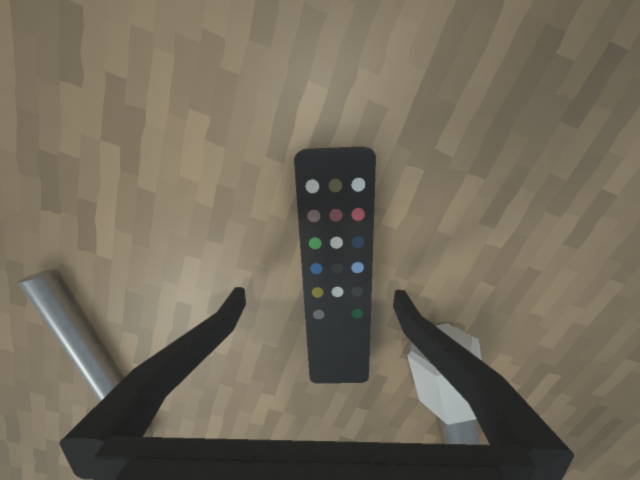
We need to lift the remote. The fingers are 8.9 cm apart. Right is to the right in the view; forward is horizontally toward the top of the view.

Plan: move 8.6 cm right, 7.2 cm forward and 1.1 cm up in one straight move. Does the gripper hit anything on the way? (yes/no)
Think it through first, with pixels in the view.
Path of the gripper's tip: (319, 297) to (503, 178)
Height above the table: 1.9 cm to 3.0 cm
Nothing is in the way.
Answer: no
